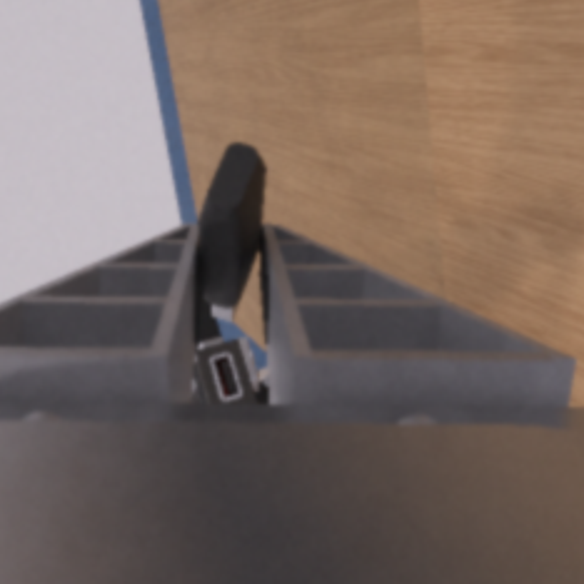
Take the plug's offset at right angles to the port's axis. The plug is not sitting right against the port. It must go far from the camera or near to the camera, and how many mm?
Far from the camera, by 5.0 mm.
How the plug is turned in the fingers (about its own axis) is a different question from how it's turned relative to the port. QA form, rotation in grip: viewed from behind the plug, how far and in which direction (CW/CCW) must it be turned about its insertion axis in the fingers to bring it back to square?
19° CCW
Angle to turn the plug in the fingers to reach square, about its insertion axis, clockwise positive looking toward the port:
-19°
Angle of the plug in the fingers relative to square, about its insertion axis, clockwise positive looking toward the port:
+19°
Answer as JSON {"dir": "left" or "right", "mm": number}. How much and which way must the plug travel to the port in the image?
{"dir": "left", "mm": 1.4}
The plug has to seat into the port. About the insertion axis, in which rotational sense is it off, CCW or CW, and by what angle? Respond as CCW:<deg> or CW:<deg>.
CW:35
